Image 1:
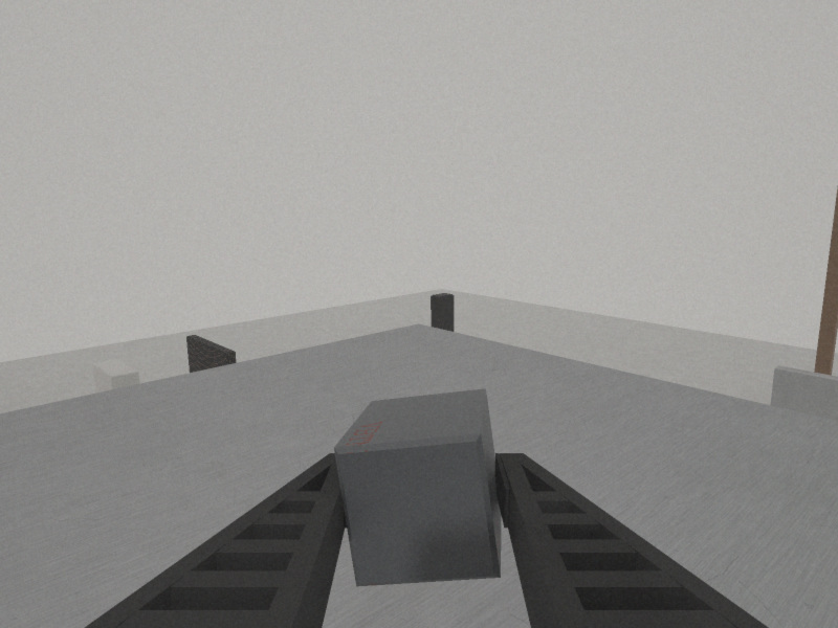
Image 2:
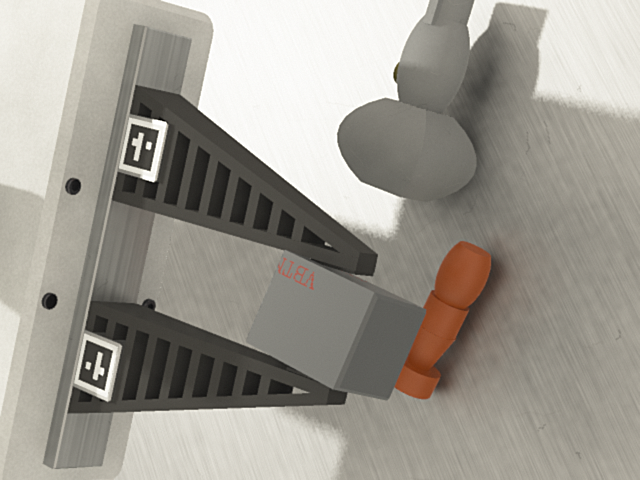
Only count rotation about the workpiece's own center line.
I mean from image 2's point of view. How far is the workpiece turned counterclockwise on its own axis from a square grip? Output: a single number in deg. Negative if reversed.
-8
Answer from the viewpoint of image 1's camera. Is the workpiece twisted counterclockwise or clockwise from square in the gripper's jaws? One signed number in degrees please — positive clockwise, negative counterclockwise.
-8
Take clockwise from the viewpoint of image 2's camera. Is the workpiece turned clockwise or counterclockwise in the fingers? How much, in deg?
Clockwise, 8 degrees
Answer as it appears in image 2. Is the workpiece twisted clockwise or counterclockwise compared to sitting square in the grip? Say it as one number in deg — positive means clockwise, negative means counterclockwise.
8
